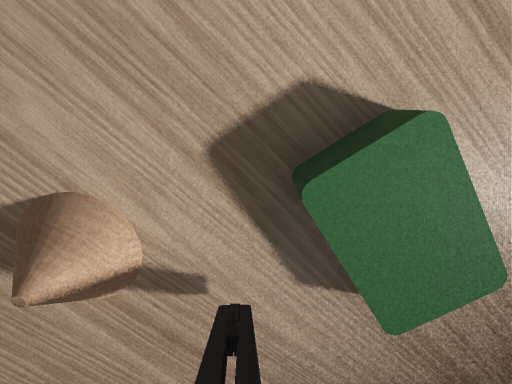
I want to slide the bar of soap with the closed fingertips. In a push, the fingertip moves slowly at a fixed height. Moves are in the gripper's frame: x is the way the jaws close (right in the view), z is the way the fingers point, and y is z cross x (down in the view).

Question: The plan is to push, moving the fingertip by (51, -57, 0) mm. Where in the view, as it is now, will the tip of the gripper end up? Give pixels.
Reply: (354, 199)

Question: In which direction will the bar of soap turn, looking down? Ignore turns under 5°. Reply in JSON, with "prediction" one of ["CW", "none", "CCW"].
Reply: {"prediction": "CW"}
